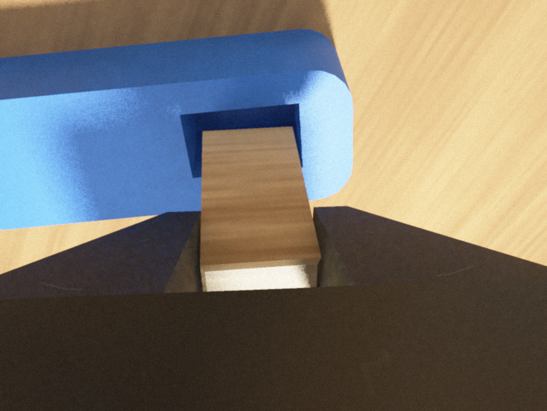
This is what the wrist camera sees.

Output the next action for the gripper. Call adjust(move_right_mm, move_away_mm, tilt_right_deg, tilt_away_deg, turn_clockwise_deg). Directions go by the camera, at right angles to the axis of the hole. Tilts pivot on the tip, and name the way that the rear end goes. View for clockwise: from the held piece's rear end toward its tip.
adjust(-0.9, -0.4, -2, 0, -4)

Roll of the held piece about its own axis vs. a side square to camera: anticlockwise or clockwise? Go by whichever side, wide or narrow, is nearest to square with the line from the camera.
Clockwise
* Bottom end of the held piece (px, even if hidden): (248,147)
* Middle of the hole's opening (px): (243,142)
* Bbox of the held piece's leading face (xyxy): [206, 127, 288, 166]
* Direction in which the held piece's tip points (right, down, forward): [-0.09, -0.61, 0.78]
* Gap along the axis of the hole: 1 mm
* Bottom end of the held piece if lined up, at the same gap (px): (243,145)
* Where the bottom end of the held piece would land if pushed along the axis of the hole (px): (248,143)
